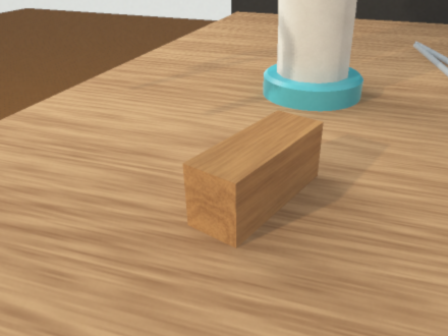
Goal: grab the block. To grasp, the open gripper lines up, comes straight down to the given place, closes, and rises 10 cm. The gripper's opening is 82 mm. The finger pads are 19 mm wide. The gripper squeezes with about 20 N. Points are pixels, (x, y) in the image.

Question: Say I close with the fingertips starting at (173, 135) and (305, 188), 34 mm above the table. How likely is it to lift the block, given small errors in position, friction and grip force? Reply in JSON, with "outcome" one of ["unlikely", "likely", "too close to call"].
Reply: {"outcome": "too close to call"}
